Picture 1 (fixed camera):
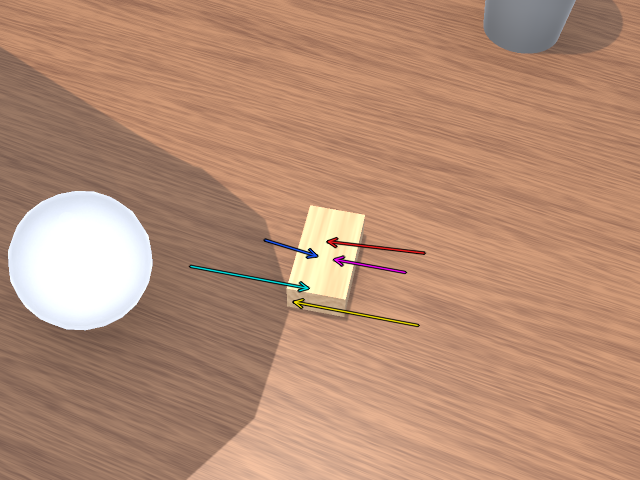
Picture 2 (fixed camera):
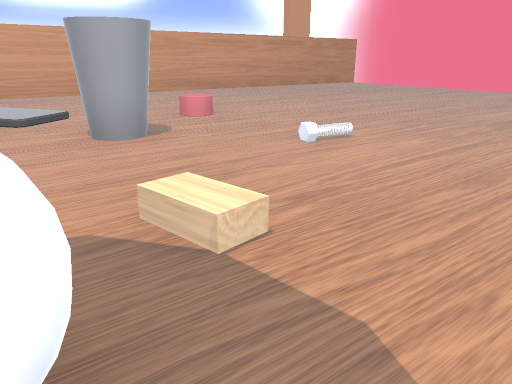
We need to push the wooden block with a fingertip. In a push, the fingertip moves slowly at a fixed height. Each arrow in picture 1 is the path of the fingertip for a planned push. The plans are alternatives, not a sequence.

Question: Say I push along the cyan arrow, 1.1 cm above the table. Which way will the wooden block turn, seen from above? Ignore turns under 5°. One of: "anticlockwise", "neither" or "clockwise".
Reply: anticlockwise

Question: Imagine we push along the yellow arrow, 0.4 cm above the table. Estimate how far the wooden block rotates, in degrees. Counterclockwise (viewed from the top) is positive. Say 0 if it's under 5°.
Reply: -42
